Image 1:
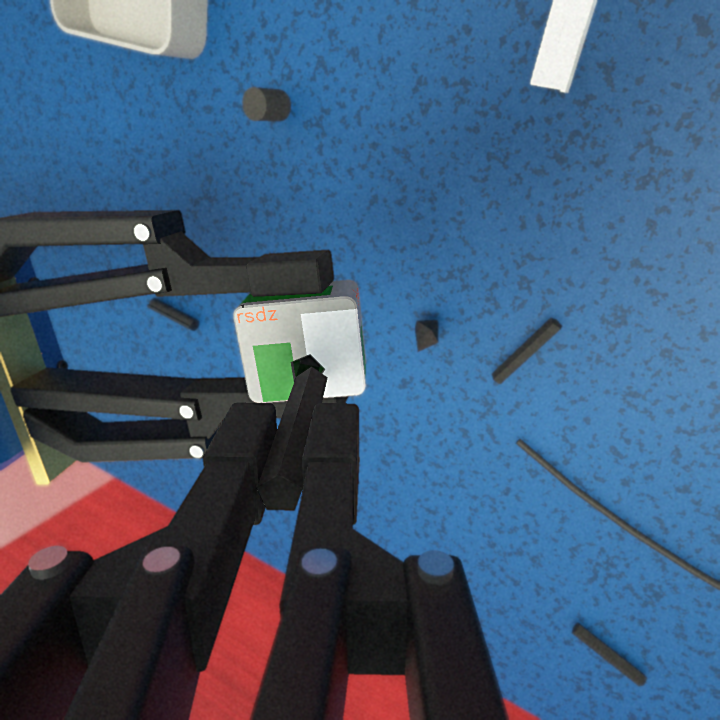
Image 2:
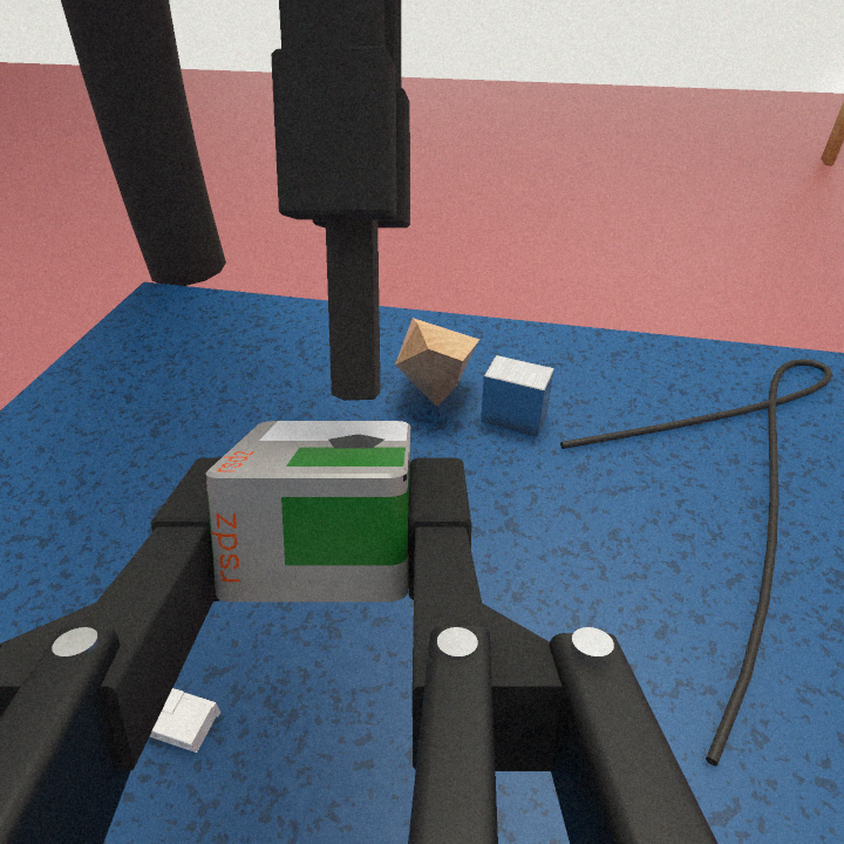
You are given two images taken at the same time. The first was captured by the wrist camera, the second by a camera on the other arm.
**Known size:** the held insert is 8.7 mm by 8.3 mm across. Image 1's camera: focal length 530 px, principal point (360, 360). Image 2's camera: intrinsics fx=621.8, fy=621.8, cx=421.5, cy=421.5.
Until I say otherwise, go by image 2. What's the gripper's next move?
Twist the held insert 12.1° clockwise, as seen from its tail end. Move the held insert 2.3 mm nearer to the camera. Then push it straight in.
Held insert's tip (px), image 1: (312, 381)
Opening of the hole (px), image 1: (307, 370)
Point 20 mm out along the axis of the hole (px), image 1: (297, 401)
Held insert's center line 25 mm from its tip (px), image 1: (299, 426)
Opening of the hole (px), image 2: (355, 441)
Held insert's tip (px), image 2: (357, 396)
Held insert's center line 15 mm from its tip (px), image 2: (354, 308)
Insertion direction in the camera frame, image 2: [0.00, 0.97, 0.23]
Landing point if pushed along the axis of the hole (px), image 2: (358, 438)
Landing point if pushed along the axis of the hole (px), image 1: (315, 370)
